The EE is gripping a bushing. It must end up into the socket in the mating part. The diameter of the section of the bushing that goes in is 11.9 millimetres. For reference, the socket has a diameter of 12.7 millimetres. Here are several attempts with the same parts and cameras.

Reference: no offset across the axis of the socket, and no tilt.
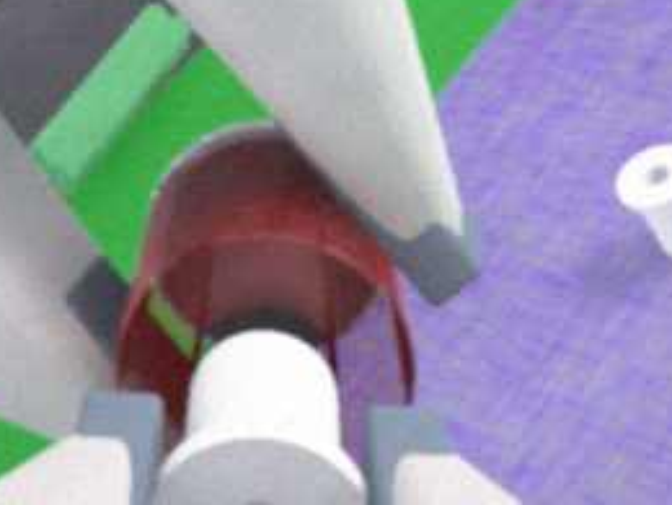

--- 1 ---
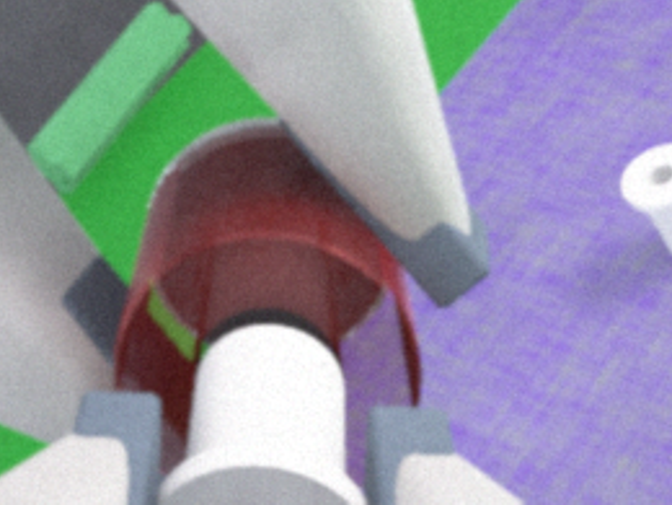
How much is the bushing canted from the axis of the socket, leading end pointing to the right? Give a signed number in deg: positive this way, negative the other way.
1

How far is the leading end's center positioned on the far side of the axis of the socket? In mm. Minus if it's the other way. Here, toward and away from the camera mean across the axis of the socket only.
0.1

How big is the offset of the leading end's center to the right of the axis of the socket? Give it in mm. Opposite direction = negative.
0.3

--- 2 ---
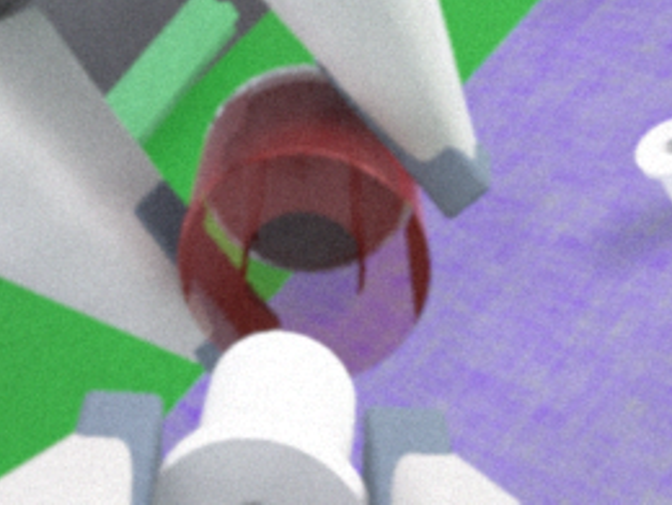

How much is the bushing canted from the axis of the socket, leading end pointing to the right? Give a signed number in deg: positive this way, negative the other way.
3

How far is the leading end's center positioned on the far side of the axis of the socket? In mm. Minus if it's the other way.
-1.1

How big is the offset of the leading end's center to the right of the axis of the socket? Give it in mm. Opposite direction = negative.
-1.2

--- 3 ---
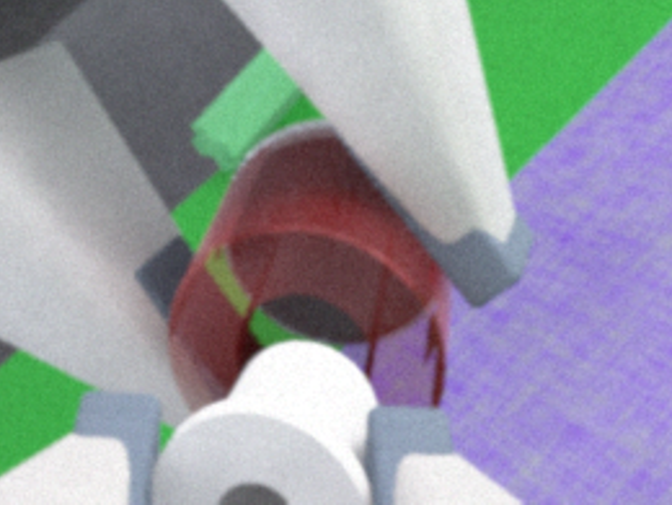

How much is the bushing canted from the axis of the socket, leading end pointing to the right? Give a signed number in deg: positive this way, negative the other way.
5

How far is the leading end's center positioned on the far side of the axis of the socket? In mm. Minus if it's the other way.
-2.3

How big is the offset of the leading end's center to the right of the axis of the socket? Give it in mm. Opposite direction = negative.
1.5

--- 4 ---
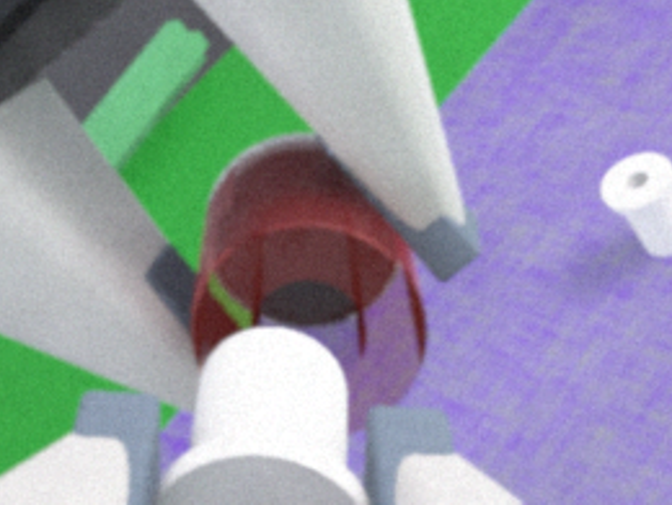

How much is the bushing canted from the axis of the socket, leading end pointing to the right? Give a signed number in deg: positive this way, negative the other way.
2

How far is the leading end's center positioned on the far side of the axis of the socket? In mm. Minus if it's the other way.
-13.1

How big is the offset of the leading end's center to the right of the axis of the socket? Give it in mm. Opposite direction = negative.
-3.4

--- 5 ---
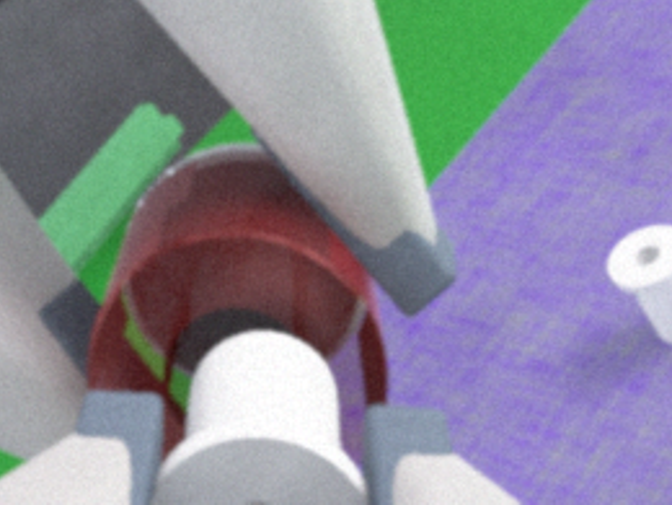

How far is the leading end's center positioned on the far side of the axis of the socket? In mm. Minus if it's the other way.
0.1

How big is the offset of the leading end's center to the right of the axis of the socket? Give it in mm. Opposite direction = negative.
2.3

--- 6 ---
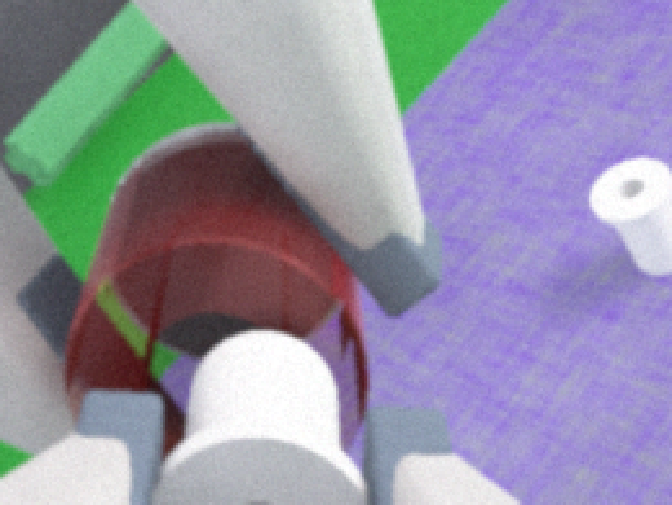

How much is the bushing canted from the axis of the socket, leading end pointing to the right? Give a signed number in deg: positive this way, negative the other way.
0

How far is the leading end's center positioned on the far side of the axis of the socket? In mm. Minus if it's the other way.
0.2

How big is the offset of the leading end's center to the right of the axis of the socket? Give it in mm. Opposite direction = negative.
4.1
